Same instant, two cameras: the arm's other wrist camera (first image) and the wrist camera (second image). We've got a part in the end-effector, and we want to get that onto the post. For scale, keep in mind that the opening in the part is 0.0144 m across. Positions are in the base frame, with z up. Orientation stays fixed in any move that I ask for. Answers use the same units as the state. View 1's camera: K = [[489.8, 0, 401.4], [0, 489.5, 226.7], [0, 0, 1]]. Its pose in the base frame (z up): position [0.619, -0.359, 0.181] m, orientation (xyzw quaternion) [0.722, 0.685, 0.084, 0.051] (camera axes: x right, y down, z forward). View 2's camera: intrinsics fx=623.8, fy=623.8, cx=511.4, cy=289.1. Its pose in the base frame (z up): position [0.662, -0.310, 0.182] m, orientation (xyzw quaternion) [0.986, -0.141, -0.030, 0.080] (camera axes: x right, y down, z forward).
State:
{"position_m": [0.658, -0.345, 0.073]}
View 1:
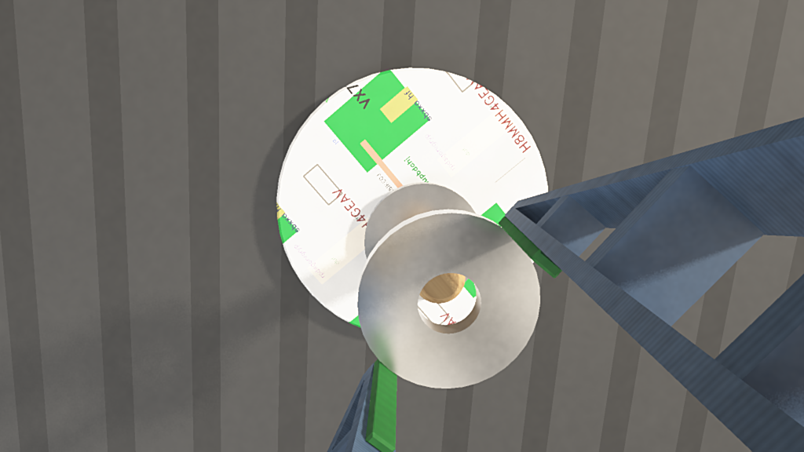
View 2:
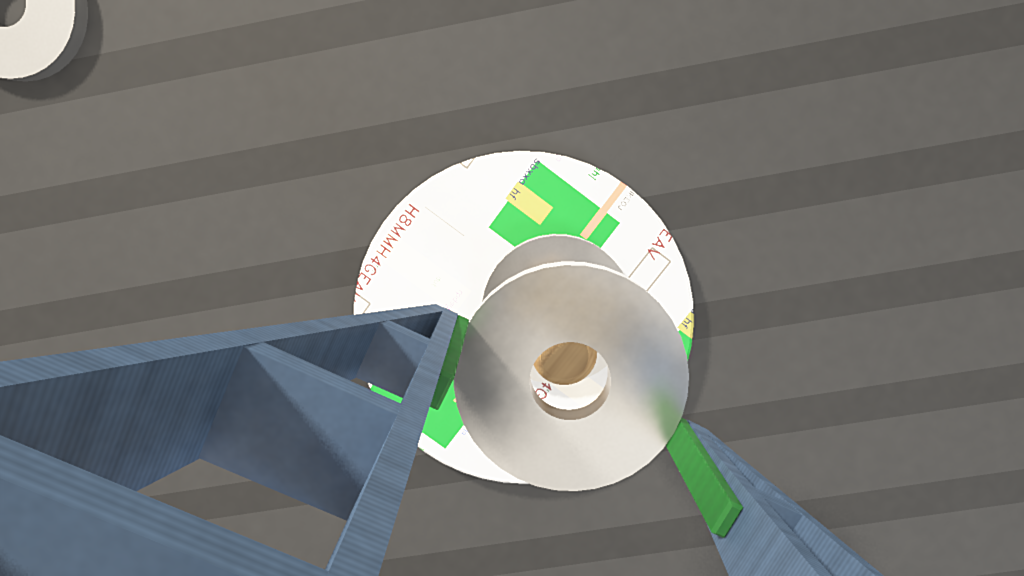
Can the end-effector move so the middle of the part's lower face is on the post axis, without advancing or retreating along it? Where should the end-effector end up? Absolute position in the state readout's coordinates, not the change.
[0.658, -0.345, 0.073]
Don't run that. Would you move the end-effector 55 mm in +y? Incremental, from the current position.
[0.000, 0.055, 0.000]
